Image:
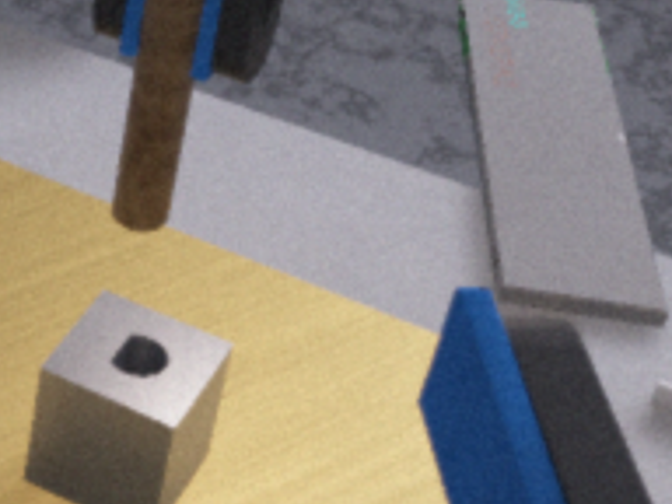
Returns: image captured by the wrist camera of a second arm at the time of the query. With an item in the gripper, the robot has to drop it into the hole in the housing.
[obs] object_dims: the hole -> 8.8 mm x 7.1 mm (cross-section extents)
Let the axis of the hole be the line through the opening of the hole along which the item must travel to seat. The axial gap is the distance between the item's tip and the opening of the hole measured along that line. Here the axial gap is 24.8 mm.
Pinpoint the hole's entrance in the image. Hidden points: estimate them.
(137, 355)

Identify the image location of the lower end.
(139, 211)

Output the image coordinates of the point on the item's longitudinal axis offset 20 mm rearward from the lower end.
(159, 98)

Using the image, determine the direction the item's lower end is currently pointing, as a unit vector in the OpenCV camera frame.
[-0.02, 0.75, 0.67]

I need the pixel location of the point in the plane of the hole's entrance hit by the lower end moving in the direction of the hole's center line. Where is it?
(114, 352)

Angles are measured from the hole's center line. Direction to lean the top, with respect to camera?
Away from the camera.

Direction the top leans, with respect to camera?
Toward the camera.

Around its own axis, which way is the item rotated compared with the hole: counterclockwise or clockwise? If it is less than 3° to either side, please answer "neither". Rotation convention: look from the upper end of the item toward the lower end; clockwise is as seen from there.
clockwise

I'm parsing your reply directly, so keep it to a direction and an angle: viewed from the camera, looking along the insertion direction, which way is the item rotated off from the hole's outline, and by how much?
clockwise 23°
